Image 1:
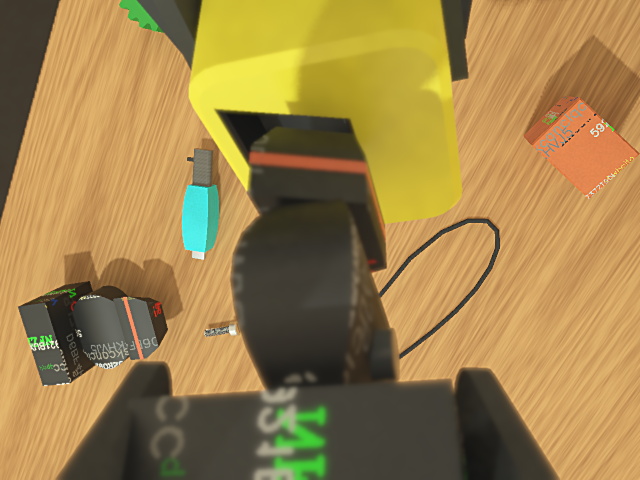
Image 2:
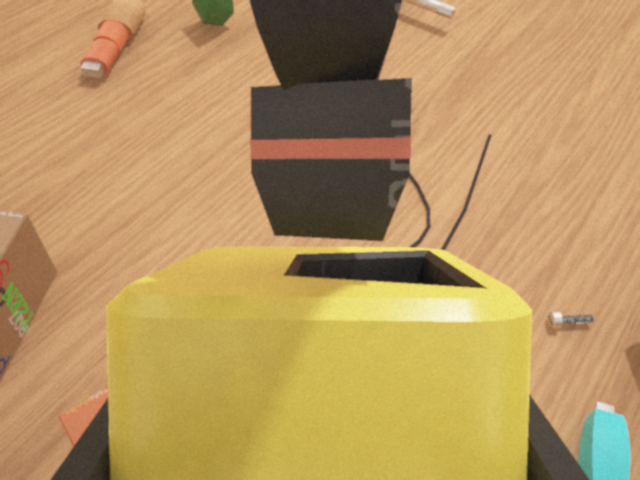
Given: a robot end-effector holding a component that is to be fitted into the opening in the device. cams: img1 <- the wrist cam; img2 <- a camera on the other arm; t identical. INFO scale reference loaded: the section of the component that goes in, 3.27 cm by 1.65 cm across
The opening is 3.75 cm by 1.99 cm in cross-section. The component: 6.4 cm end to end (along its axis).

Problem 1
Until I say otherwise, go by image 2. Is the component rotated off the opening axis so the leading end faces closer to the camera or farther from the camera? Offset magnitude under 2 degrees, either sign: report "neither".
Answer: neither
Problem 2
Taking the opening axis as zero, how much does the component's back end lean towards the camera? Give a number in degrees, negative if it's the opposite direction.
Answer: 2
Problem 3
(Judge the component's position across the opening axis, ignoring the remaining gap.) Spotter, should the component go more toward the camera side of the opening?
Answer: No
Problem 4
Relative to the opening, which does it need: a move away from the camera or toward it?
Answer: away
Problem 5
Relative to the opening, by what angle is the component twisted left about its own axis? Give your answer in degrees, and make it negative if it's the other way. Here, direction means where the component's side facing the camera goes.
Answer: 1
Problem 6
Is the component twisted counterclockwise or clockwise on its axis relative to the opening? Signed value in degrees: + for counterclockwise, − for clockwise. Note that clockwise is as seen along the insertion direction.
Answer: -1
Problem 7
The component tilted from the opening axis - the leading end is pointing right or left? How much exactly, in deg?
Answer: 0 degrees
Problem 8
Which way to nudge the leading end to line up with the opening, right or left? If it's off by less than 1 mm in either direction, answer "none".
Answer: right
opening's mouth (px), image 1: [308, 168]
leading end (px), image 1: [328, 166]
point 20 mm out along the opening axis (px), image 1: [306, 259]
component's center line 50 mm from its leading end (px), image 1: [326, 457]
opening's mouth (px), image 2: [370, 263]
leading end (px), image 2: [329, 230]
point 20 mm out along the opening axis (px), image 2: [372, 115]
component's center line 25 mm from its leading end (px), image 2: [331, 25]
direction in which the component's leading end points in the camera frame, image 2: [-0.01, 0.99, 0.11]
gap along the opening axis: 5 mm
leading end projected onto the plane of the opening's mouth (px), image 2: [329, 269]
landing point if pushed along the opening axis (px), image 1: [328, 144]
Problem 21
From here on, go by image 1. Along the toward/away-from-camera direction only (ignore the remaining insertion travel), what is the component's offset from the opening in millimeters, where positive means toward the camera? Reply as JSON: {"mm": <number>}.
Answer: {"mm": 7}
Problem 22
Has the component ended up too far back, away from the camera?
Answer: No
